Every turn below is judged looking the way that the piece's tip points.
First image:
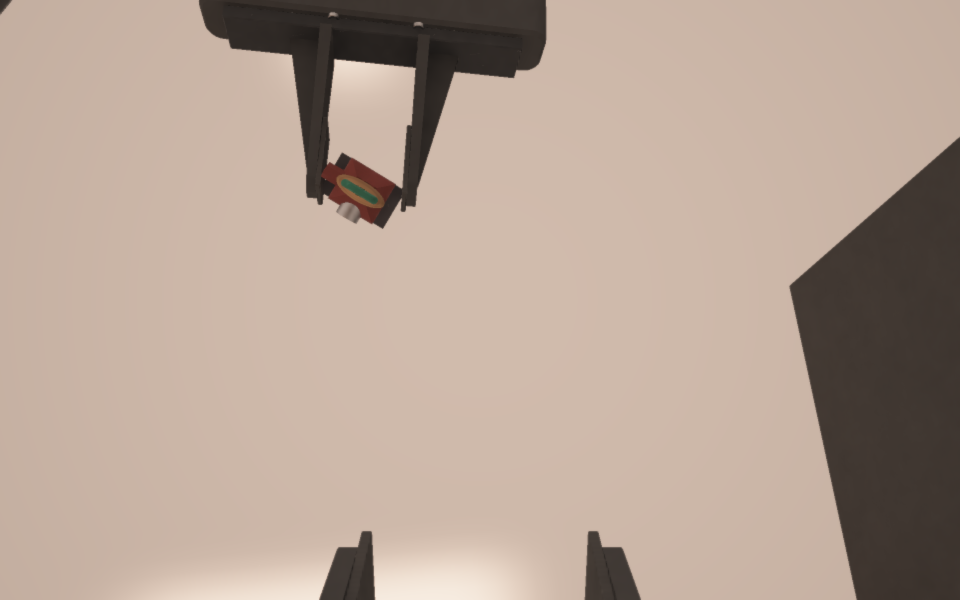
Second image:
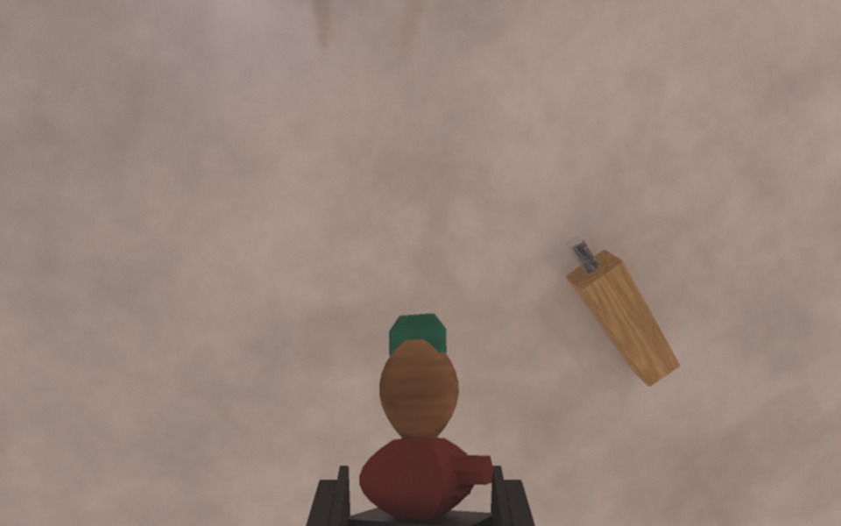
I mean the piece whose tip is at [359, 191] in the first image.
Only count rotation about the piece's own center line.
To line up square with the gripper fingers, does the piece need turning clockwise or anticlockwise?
Clockwise
